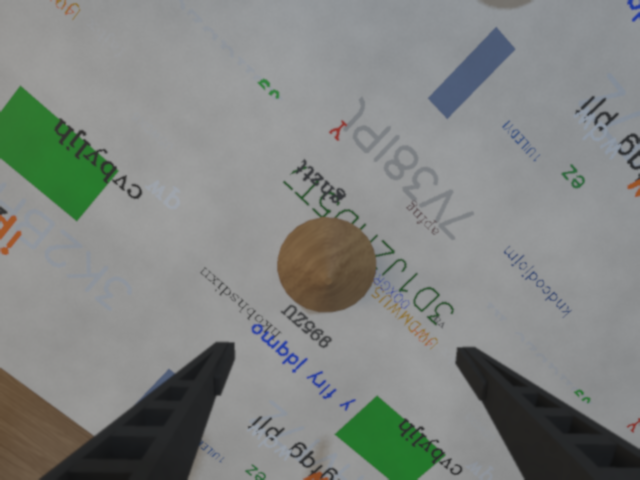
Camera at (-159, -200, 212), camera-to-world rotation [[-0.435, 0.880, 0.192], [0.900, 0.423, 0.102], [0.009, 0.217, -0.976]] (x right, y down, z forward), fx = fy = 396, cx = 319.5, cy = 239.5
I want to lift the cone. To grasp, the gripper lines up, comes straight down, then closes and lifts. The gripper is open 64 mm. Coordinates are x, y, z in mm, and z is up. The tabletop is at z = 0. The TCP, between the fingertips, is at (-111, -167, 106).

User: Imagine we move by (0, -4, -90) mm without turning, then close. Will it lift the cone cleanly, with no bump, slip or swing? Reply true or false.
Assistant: false
